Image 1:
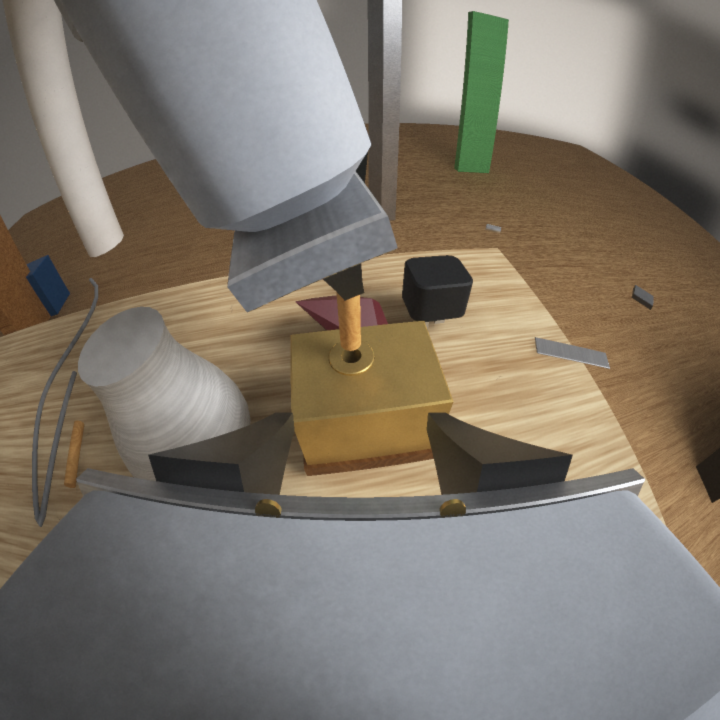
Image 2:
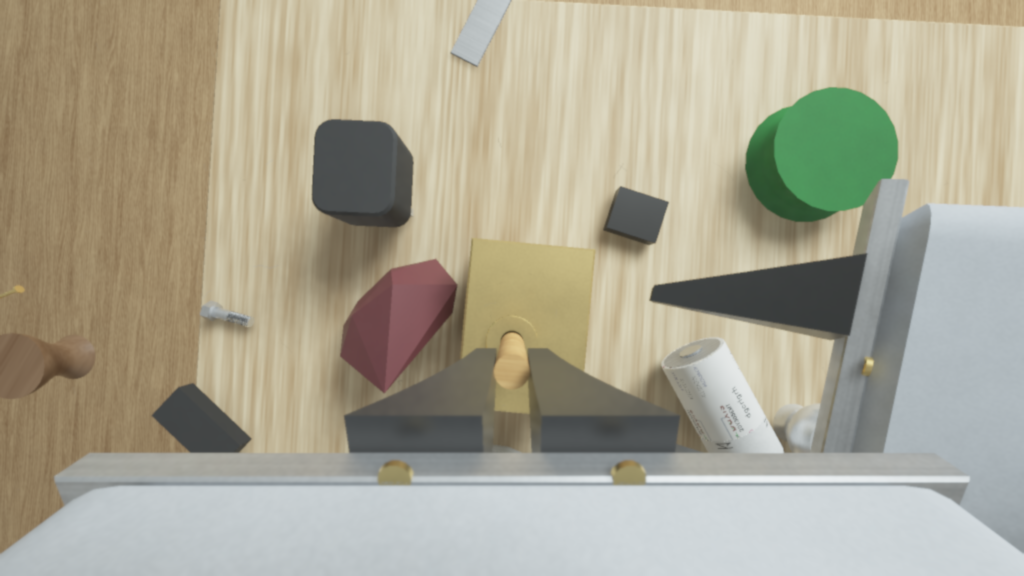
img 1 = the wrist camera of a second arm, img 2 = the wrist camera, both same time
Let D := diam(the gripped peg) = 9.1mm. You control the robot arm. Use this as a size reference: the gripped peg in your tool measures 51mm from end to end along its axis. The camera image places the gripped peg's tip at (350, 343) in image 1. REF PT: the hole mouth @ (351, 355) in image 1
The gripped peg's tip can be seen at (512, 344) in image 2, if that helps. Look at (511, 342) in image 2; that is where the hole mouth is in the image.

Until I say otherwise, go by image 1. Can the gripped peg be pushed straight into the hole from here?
Yes. It's lined up and straight, so guide it straight in.
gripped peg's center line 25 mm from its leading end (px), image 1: (348, 300)
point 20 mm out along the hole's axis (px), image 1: (349, 324)
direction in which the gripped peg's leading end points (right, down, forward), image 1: [0.01, 0.64, 0.77]
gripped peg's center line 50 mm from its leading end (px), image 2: (511, 371)
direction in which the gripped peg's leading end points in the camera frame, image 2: [0.00, 0.01, 1.00]
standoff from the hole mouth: 0.85 cm
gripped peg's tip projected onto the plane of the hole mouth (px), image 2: (512, 342)
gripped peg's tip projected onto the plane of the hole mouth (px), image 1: (351, 355)
